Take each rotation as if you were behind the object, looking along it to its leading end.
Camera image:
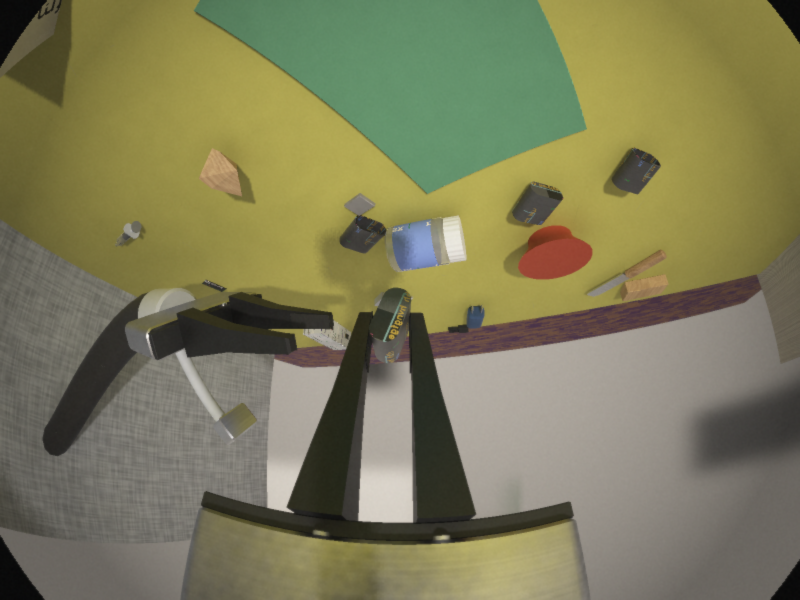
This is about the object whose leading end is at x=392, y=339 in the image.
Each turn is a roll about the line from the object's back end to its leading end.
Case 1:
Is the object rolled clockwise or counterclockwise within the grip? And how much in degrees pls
clockwise, 20°
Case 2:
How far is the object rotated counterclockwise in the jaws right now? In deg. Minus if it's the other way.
-20
